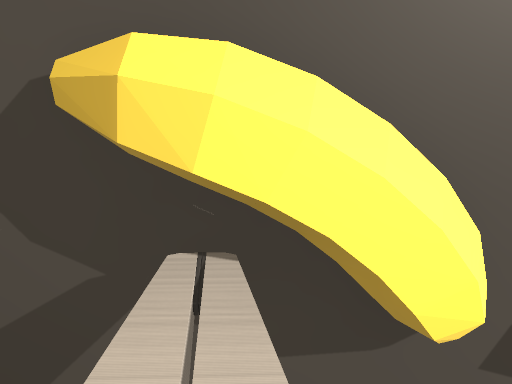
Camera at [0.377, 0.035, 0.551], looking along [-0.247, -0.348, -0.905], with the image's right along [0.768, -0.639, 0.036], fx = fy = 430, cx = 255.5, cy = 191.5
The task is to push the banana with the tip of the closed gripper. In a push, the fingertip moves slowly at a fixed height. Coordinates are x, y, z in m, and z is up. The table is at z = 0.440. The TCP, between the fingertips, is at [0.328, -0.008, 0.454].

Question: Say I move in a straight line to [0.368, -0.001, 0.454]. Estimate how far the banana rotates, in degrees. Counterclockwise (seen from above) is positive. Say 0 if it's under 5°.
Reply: -23
